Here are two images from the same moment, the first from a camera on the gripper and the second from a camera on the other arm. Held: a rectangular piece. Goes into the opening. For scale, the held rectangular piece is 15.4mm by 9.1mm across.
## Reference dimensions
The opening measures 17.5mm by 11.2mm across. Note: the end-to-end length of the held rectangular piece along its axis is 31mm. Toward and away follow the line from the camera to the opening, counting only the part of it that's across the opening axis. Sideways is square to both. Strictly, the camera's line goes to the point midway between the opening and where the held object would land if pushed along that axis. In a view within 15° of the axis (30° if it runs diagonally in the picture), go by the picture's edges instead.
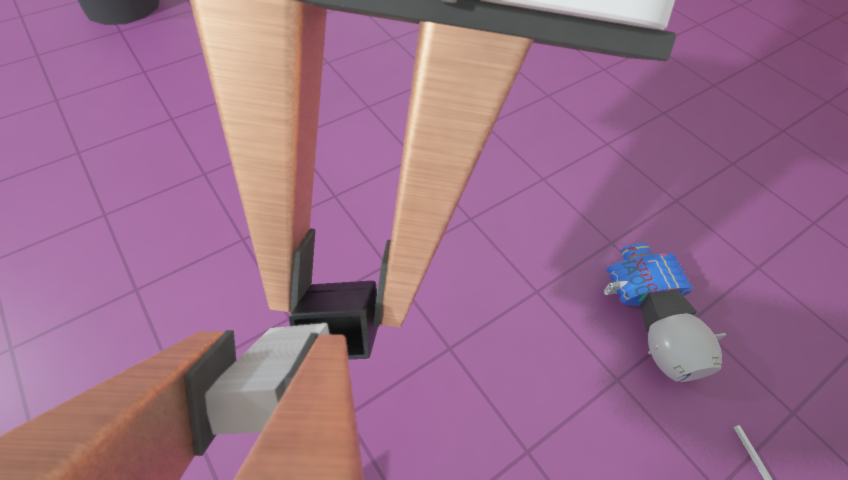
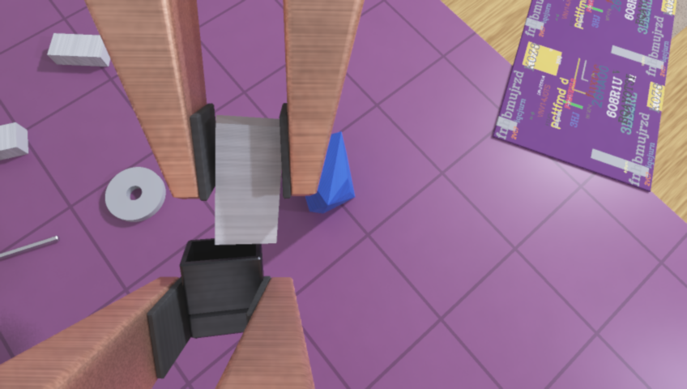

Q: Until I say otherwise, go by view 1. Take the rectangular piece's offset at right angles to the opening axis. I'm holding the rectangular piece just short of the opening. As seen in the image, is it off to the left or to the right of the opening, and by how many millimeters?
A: To the left, 5.7 mm
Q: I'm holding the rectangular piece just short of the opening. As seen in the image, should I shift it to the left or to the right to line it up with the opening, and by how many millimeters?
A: To the right, 5.7 mm
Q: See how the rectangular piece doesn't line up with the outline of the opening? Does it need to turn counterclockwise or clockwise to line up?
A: clockwise
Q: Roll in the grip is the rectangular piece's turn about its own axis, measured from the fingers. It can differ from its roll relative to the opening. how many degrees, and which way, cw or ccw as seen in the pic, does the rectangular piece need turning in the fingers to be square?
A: 9.7° cw
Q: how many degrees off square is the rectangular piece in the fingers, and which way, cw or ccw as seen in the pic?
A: 9.7° ccw
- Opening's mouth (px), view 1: x=329, y=337
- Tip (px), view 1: x=301, y=342
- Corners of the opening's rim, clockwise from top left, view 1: x=293, y=319, x=360, y=315, x=364, y=354, x=299, y=358
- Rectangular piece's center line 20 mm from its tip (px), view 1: x=267, y=383
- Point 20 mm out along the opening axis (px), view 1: x=310, y=377
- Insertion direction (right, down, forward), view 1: [0.03, -0.27, 0.96]
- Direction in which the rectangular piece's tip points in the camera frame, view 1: [0.14, -0.25, 0.96]
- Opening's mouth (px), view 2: x=222, y=248
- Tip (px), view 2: x=245, y=235
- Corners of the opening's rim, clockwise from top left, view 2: x=191, y=241, x=255, y=236, x=255, y=255, x=185, y=262
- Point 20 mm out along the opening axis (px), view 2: x=215, y=178
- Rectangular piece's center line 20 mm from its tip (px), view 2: x=248, y=164
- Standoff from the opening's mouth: 3.7 mm
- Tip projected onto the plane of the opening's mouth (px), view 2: x=246, y=247
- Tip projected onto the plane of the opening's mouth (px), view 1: x=305, y=335
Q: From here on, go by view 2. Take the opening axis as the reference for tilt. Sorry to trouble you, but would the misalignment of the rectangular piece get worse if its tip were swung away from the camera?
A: Yes
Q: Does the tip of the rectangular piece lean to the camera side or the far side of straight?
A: It leans to the far side, by 1.8°.
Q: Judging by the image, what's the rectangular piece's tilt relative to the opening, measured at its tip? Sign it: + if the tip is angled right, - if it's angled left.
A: -6.0°
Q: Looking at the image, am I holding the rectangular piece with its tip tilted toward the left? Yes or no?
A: Yes
